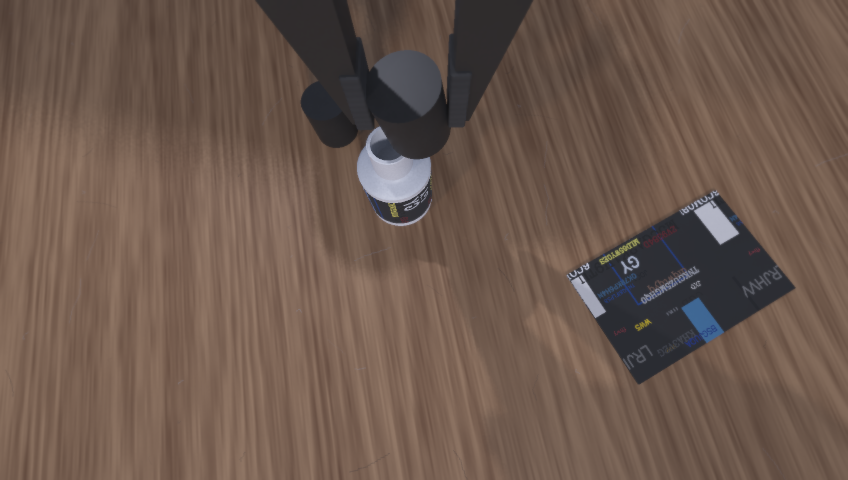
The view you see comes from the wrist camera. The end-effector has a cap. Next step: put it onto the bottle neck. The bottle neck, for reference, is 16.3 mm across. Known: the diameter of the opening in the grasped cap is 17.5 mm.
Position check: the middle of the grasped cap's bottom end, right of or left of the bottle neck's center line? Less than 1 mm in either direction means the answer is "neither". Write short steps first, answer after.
Lower end at (419, 129), bottle neck at (388, 143)
Gap along the axis ≈ 8.6 mm
Pushed straight on, it lands at (420, 142)
Its miss has a component of 31.6 px right
Scale that way ≈ 2.78 px/mm
Offset = 31.6 / 2.78 = 11.4 mm
Final answer: right
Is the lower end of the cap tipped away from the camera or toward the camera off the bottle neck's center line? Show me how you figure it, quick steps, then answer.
If it were straight, the cap would be seen about 32° from end-on
It's seen about 29° from end-on
Its top leans 32 - 29 = 3° toward the camera, so its lower end points away from the camera
Final answer: away
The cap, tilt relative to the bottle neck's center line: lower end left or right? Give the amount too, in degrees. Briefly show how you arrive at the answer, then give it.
Lower end at (419, 129)
20 mm back along its center line: (406, 96)
If it were straight, that would be at (416, 91)
The difference has a component of 10.5 px left
At about 3.52 px/mm, that's 10.5 / 3.52 = 3.0 mm
Its top leans asin(3.0 / 20) = 9° that way, so its lower end points right
Final answer: right, 9 degrees
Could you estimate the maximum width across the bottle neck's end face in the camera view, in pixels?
45 px
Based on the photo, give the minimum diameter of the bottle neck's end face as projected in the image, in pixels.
40 px
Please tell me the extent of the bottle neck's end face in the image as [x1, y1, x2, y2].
[365, 123, 410, 164]
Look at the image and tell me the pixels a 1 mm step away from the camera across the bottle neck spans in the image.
2.5
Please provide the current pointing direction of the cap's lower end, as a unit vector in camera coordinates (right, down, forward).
[0.17, 0.17, 0.97]
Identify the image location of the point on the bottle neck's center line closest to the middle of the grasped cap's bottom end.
(385, 130)
